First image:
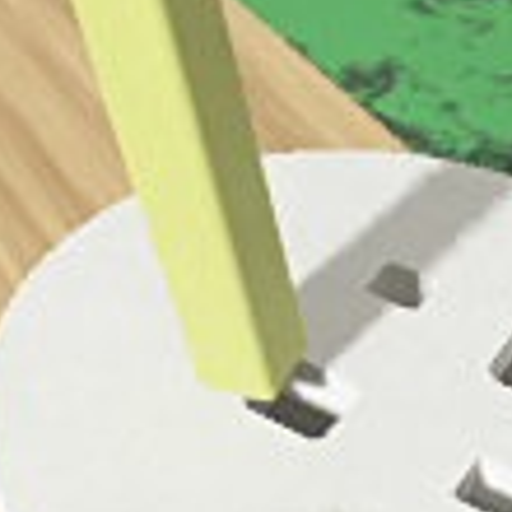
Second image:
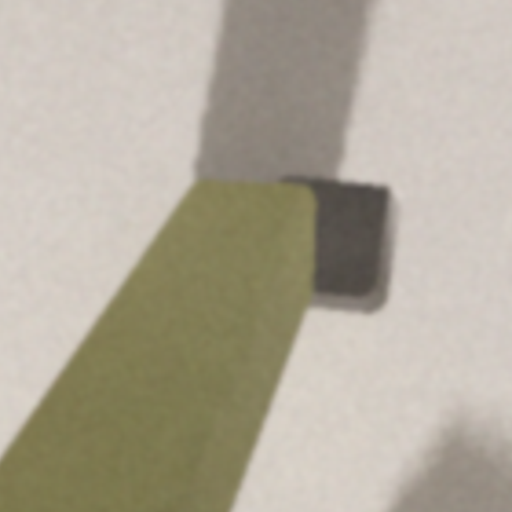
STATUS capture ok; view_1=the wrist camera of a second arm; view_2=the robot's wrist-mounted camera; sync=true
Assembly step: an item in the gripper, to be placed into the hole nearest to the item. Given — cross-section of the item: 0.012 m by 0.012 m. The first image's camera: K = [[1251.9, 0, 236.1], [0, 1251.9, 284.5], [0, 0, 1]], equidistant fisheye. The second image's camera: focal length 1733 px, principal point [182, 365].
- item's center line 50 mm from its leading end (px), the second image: [136, 462]
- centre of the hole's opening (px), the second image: [330, 245]
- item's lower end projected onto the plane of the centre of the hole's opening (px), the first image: [252, 374]
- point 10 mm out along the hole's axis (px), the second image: [343, 264]
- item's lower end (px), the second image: [250, 243]
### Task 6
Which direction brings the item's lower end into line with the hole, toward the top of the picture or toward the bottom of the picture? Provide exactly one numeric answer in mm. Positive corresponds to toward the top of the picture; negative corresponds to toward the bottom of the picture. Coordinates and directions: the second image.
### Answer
-0.6
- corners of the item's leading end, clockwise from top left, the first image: [234, 326], [311, 341], [273, 404], [194, 386]
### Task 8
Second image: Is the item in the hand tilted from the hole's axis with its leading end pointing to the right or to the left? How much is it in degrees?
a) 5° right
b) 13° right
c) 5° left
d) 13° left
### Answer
b
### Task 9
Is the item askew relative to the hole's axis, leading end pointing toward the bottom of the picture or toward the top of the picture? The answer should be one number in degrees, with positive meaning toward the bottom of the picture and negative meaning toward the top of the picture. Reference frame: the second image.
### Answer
-7
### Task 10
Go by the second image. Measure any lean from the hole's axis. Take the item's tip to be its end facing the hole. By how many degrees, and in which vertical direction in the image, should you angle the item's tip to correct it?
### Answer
7° down
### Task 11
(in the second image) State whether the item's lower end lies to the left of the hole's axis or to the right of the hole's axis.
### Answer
left
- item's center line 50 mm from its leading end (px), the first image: [160, 45]
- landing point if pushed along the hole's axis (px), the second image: [249, 239]
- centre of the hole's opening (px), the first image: [302, 396]
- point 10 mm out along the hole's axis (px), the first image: [308, 341]
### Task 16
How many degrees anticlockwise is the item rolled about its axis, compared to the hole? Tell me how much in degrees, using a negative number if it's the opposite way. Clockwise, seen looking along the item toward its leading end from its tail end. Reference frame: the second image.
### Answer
6
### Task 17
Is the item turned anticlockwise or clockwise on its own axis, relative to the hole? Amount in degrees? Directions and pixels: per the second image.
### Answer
anticlockwise, 6°
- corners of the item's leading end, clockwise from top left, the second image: [187, 177], [316, 184], [312, 308], [187, 300]
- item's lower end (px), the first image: [253, 364]
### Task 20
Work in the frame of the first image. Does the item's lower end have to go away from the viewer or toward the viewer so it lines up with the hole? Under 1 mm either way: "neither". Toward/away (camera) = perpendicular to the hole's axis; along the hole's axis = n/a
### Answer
toward
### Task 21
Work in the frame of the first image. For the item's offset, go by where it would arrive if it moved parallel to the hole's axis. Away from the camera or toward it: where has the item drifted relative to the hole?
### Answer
Away from it
